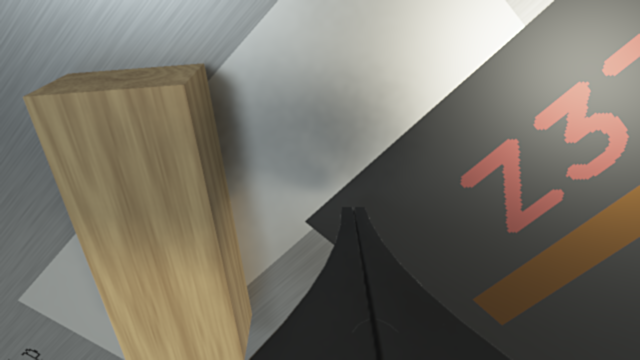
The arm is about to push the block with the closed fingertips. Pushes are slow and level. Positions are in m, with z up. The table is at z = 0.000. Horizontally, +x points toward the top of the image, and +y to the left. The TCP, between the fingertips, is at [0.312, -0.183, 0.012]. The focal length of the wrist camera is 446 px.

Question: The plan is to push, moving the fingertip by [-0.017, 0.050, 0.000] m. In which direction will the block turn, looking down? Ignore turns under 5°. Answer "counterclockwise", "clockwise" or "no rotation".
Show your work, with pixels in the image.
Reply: The push goes from [352, 214] to [164, 268].
In the image, it goes mostly left.
The center of mass is at [163, 230]. Projected to the push's height, it's at [160, 235].
The push's line passes below the center of mass.
Pushing left, below the center of mass, turns it clockwise.
Answer: clockwise
